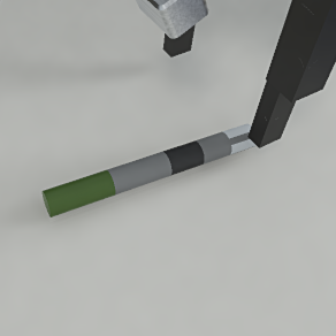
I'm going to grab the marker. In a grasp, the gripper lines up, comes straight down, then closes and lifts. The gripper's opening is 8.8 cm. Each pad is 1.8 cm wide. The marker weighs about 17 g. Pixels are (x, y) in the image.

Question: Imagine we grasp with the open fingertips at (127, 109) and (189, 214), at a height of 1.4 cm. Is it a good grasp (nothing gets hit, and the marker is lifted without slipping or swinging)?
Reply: No
